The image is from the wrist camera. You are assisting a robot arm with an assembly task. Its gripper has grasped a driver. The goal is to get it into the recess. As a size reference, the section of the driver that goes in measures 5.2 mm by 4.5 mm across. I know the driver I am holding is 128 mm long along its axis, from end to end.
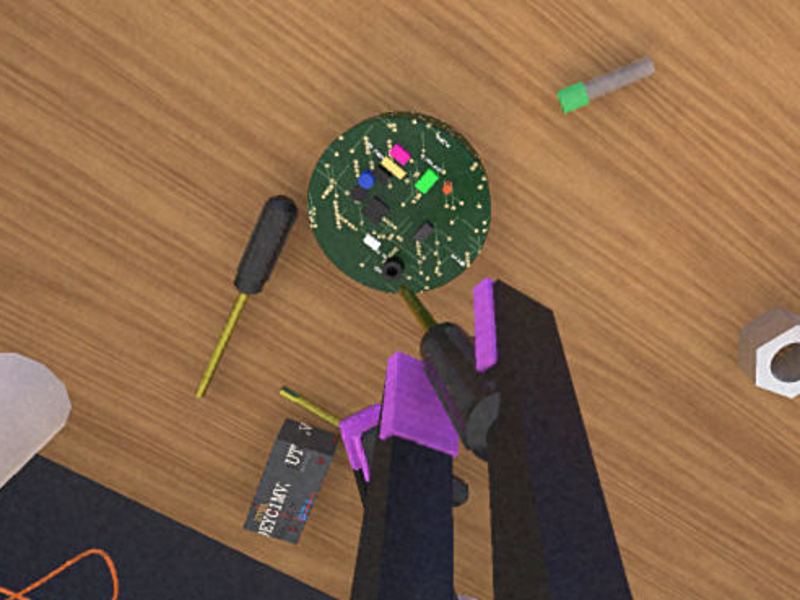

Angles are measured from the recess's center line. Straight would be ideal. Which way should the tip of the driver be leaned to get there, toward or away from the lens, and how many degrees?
Toward the lens, 17°
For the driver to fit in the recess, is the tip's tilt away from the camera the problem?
Yes
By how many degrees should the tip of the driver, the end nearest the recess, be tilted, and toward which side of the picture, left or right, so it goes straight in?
11° to the right
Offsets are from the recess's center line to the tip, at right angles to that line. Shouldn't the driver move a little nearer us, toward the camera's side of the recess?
No
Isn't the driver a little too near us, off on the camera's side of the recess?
Yes
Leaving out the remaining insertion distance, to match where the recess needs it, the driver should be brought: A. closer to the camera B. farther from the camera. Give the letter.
B
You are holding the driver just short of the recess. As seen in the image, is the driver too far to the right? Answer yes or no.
Yes
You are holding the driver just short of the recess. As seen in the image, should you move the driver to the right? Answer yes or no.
No
